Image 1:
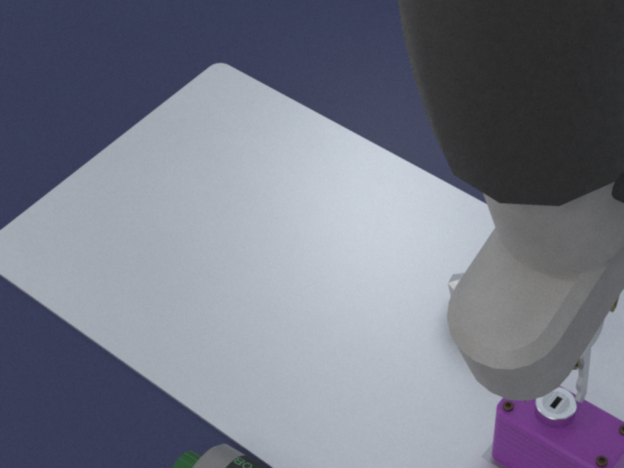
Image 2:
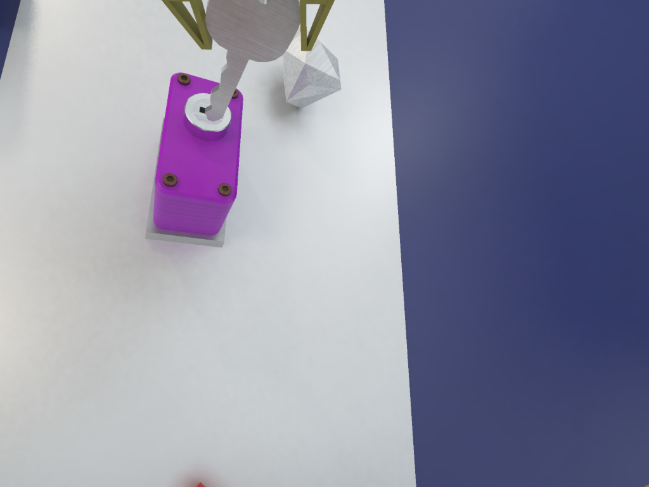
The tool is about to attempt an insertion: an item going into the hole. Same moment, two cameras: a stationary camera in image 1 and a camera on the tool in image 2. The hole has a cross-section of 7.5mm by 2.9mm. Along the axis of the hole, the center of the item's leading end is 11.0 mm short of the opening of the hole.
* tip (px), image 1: (580, 400)
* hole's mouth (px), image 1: (556, 402)
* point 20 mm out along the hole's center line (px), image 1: (560, 377)
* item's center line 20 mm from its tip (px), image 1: (583, 369)
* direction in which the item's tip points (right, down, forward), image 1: [0.07, 0.80, 0.60]
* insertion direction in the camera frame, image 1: [0.05, 0.69, 0.72]
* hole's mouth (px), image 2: (208, 111)
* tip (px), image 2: (210, 118)
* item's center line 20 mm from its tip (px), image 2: (227, 80)
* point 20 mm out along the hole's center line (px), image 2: (216, 78)
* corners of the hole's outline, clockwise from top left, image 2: (199, 106), (218, 111), (217, 116), (199, 112)
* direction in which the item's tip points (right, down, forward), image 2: [-0.51, 0.41, 0.76]
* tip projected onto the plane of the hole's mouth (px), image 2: (206, 134)
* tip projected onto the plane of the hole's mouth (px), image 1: (577, 414)

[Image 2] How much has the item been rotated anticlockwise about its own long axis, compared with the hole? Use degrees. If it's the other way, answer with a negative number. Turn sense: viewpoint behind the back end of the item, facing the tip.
0

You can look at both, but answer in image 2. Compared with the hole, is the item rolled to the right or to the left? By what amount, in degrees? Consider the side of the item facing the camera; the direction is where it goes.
0°

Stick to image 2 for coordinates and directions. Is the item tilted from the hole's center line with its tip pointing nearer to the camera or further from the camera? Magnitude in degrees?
8° nearer

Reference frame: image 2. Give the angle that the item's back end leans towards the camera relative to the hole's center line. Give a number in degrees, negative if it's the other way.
-8

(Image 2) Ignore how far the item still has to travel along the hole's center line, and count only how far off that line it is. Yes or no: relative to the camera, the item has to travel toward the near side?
No

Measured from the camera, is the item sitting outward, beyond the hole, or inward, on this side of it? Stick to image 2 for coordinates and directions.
Inward
